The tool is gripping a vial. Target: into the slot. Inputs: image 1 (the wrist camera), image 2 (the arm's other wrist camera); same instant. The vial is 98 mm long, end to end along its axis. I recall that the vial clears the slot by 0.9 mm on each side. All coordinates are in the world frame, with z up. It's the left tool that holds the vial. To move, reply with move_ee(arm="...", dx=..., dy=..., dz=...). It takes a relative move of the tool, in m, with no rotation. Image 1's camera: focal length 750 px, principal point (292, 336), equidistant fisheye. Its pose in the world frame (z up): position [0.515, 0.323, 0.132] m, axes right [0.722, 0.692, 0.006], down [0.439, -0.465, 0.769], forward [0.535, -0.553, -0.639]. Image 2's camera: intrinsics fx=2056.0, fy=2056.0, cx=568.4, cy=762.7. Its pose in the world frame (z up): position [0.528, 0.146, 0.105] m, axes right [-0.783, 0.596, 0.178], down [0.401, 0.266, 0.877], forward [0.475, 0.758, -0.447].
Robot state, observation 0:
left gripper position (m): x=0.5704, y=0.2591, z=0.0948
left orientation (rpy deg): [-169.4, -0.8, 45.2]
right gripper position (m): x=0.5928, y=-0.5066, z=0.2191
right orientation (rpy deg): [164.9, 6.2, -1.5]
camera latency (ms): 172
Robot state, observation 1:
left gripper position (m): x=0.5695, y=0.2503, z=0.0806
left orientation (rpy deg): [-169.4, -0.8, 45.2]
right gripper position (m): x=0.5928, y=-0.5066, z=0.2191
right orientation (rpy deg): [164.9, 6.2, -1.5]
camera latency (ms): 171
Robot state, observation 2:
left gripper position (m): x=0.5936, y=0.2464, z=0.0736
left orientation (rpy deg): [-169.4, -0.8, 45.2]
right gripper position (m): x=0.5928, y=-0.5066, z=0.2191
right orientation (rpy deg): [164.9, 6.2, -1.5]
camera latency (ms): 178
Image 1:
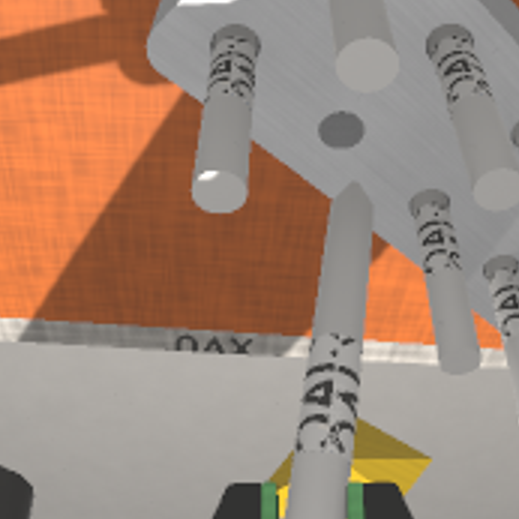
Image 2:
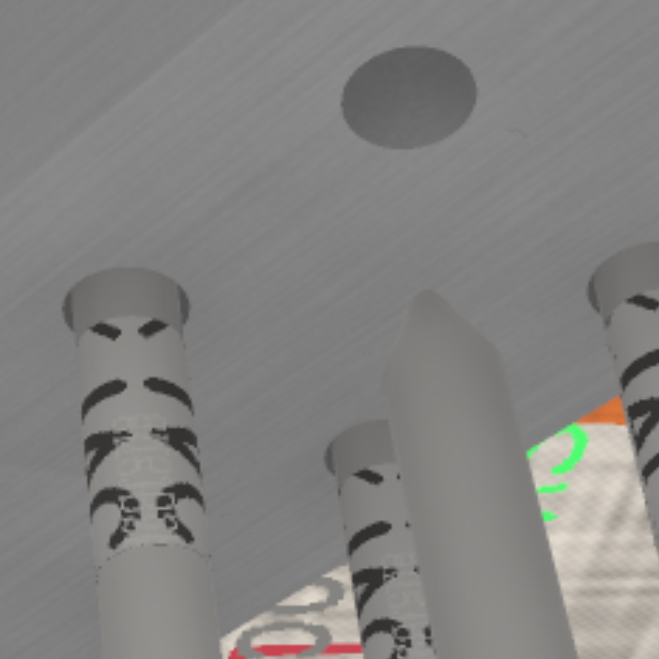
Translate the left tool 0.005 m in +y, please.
move_ee(arm="left", dx=0.0000, dy=0.0050, dz=0.0000)
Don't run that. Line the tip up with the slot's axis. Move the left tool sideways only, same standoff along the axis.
move_ee(arm="left", dx=-0.0024, dy=-0.0004, dz=0.0000)
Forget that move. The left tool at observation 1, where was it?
x=0.5695, y=0.2503, z=0.0806
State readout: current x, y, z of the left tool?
x=0.5936, y=0.2464, z=0.0736
